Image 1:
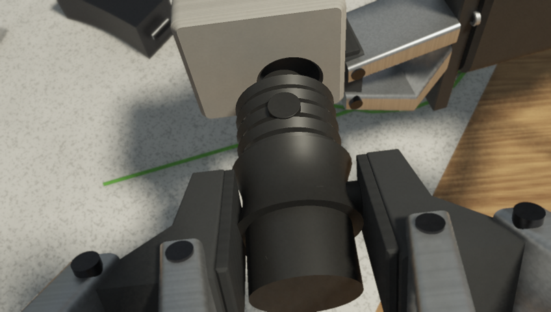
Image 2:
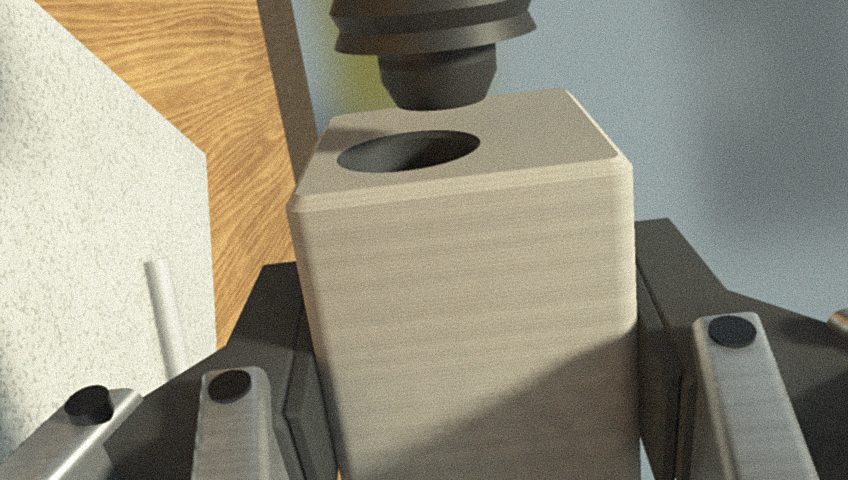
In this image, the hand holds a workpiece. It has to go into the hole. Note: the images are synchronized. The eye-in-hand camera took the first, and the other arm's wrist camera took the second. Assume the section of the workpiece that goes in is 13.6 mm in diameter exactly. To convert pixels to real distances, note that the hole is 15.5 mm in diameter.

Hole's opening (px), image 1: [290, 80]
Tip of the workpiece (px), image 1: [282, 84]
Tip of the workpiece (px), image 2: [441, 100]
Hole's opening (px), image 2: [408, 149]
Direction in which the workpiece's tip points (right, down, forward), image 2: [0.11, 0.92, 0.37]
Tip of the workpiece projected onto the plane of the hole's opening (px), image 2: [446, 140]
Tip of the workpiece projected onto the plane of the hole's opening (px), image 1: [280, 69]
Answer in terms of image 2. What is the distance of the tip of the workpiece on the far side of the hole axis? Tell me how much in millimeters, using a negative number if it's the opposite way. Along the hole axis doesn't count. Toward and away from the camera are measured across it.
1.9
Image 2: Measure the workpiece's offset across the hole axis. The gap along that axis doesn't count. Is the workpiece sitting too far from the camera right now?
Yes
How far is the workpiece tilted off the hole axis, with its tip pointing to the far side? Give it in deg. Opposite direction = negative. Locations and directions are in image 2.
0.1
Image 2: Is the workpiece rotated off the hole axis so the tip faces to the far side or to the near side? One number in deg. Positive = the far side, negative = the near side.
0.1
